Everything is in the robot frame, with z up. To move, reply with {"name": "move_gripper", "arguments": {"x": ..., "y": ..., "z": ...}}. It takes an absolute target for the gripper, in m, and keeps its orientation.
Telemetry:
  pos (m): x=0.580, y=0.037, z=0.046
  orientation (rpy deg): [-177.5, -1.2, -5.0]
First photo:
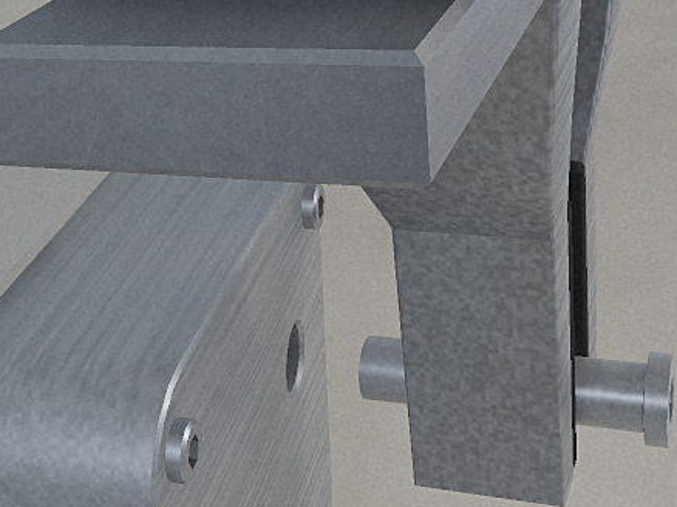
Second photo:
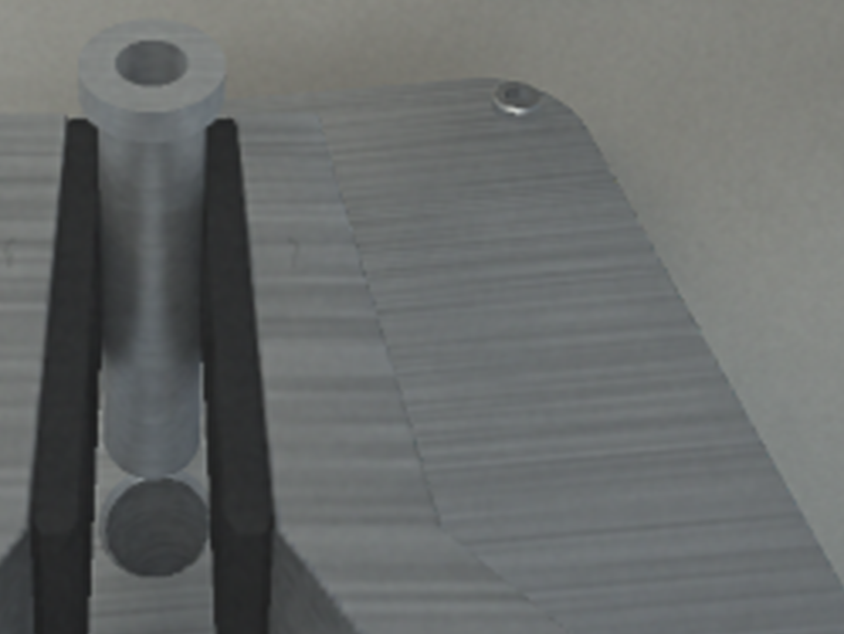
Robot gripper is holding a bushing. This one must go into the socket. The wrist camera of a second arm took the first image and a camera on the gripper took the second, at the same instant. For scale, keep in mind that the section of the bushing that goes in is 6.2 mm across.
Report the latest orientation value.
[-177.5, -1.2, -5.0]
